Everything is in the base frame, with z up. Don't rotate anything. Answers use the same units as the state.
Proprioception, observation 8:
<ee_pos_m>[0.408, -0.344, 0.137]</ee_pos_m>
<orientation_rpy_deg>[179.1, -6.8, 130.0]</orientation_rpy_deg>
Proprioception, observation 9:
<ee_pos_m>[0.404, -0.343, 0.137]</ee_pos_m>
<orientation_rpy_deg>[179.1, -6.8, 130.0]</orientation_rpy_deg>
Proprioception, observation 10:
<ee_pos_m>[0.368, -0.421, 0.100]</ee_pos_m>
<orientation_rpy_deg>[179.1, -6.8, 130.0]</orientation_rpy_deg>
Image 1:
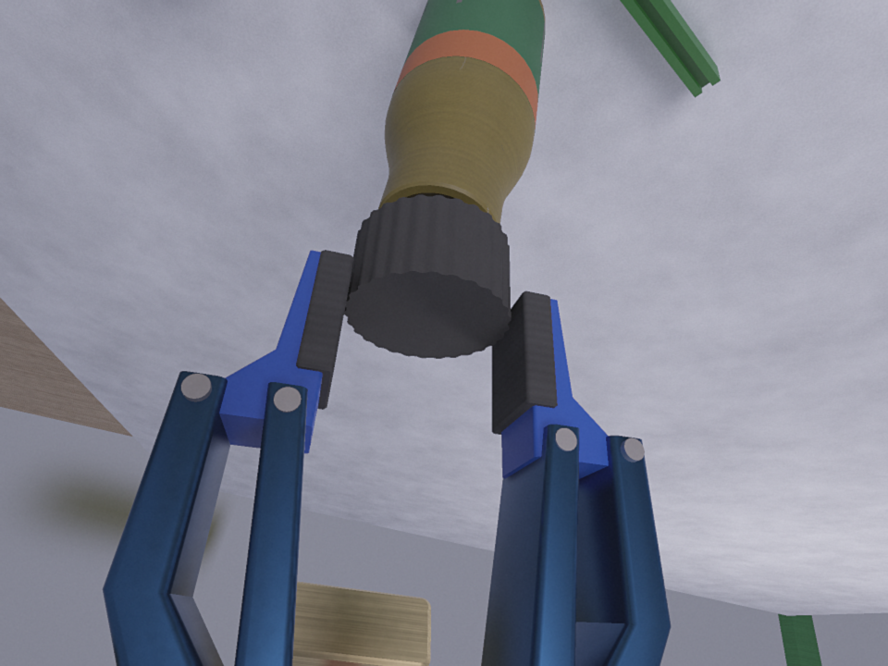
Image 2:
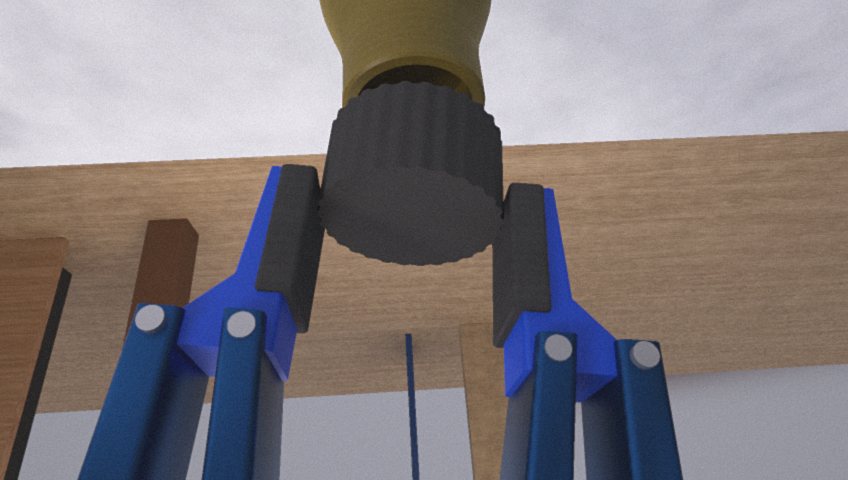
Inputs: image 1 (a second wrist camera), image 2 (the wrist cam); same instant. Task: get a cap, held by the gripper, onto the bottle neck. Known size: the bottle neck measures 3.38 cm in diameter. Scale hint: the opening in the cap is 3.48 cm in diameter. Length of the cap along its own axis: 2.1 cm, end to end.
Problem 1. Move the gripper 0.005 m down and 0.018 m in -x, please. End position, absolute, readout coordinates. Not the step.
[0.350, -0.421, 0.095]
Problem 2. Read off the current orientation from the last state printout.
[179.1, -6.8, 130.0]
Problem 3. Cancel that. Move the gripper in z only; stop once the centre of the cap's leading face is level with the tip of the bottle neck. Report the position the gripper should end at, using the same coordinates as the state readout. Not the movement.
[0.368, -0.421, 0.091]
